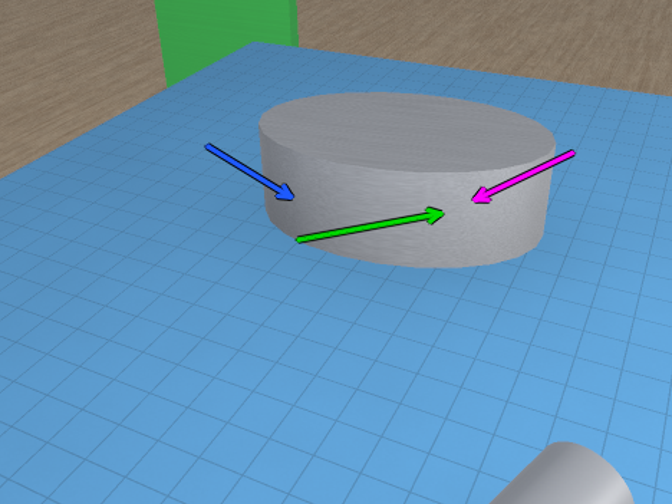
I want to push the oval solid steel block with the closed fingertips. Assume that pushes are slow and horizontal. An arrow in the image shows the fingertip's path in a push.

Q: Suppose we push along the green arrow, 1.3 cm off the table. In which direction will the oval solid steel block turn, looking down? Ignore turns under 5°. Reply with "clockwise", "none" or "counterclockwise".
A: counterclockwise

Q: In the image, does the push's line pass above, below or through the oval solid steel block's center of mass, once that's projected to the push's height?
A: Below it

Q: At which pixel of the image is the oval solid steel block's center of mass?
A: (400, 173)

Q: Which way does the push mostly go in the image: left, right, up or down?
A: right

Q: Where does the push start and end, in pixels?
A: From (298, 239) to (440, 213)
